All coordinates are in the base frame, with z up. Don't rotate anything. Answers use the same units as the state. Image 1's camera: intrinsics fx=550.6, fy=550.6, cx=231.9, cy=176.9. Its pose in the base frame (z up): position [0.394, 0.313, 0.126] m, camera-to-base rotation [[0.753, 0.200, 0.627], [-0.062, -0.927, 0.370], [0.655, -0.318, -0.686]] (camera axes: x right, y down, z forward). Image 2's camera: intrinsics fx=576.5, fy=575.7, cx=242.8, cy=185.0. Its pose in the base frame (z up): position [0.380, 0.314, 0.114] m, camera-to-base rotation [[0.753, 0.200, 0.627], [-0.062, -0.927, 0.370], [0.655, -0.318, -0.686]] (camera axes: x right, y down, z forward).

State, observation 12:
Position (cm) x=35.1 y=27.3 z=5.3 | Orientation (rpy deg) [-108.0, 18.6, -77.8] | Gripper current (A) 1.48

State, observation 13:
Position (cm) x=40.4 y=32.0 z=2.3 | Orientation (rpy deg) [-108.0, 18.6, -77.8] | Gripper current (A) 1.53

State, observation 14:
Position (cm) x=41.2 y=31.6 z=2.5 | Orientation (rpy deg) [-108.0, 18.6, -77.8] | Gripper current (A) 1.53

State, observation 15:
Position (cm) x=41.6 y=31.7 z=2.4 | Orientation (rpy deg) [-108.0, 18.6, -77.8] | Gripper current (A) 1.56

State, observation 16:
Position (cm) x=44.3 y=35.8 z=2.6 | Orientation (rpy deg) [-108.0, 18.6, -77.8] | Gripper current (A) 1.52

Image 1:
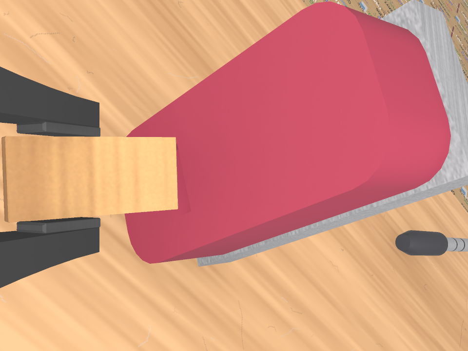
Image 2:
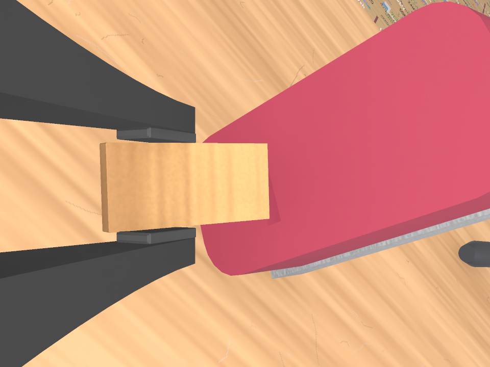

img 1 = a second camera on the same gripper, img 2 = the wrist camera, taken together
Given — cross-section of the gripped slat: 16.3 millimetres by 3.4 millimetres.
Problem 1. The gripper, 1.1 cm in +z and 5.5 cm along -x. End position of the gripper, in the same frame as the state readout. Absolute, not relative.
x=38.8 y=35.8 z=3.7
